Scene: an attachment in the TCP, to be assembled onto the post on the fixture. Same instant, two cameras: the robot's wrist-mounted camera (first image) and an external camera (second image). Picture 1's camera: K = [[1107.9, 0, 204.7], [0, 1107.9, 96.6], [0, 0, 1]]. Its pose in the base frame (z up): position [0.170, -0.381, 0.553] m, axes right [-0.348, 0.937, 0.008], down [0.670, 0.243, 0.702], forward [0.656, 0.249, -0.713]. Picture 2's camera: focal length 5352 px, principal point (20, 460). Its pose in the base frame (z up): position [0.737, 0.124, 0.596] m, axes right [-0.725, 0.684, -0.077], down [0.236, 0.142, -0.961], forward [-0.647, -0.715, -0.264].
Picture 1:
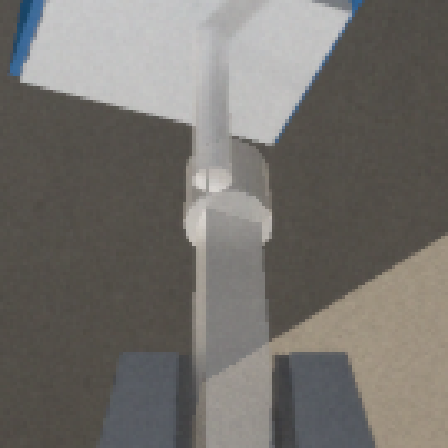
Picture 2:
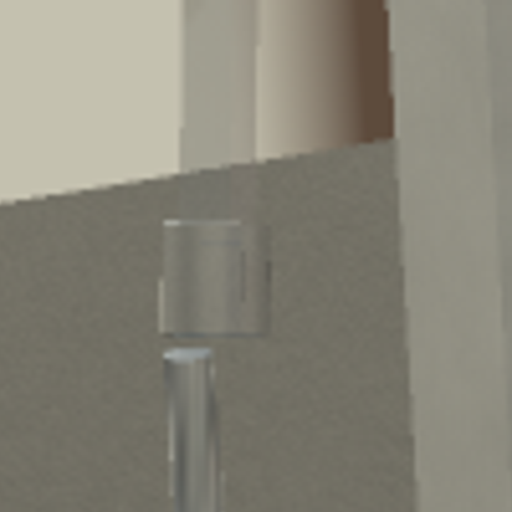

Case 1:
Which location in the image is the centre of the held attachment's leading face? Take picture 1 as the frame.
(226, 172)
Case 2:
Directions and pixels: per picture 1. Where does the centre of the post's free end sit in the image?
(213, 179)
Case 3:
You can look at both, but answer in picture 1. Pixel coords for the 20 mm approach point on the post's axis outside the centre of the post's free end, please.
(214, 280)
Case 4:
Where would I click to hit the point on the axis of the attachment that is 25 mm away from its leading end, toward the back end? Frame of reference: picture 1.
(229, 277)
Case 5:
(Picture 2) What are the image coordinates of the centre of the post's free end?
(187, 353)
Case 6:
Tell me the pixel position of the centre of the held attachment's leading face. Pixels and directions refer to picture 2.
(214, 335)
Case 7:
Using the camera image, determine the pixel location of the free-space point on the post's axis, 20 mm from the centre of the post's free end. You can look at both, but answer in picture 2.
(176, 194)
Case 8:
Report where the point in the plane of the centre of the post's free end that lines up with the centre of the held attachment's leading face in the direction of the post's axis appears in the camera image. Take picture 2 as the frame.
(215, 347)
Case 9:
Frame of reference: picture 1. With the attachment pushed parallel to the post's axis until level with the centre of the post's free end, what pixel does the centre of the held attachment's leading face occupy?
(226, 165)
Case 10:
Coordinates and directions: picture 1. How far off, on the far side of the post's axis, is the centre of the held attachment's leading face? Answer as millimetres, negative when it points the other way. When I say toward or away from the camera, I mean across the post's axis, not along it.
-3
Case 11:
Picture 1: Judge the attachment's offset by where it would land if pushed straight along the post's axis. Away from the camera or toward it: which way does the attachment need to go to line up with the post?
away
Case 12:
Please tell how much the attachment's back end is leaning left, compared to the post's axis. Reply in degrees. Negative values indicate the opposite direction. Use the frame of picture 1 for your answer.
0
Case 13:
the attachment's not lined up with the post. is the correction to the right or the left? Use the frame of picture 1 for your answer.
to the left
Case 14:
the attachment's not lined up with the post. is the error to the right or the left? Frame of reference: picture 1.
to the right
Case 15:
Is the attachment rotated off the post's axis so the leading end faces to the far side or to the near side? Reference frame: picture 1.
far side
